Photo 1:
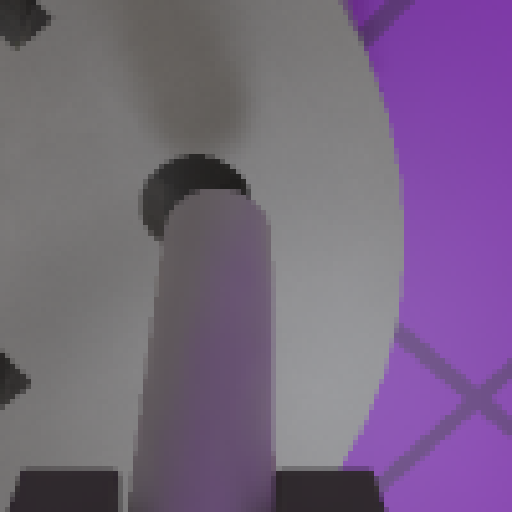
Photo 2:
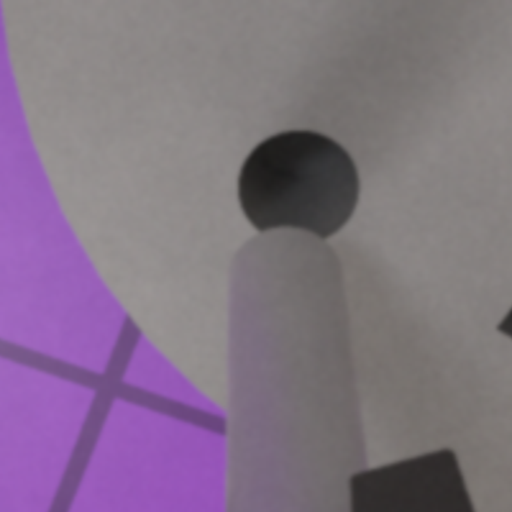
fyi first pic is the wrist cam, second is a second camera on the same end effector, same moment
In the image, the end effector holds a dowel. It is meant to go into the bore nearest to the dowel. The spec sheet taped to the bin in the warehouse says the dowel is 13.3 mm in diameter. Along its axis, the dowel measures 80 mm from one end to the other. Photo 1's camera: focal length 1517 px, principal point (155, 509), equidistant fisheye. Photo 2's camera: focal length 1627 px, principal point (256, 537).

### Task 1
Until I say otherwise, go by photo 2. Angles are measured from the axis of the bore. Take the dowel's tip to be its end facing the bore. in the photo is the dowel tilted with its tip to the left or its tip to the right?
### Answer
left
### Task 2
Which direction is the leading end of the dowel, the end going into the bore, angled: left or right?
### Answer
left
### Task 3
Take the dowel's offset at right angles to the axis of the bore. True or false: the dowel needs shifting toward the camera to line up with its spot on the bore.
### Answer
True
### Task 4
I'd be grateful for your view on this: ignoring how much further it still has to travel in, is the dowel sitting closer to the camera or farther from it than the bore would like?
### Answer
farther
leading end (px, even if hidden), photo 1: (218, 232)
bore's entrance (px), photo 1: (195, 205)
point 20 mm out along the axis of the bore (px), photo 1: (196, 271)
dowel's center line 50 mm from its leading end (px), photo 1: (205, 454)
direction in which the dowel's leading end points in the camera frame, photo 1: [0.06, -0.58, 0.81]
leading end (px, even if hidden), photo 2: (284, 274)
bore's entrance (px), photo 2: (298, 188)
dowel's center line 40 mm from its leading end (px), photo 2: (296, 456)
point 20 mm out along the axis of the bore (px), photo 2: (298, 260)
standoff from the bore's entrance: 15 mm
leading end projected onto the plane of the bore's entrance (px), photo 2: (285, 218)
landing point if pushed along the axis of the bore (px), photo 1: (216, 183)
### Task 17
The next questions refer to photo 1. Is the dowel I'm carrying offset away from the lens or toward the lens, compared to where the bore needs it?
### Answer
It's offset toward the lens.
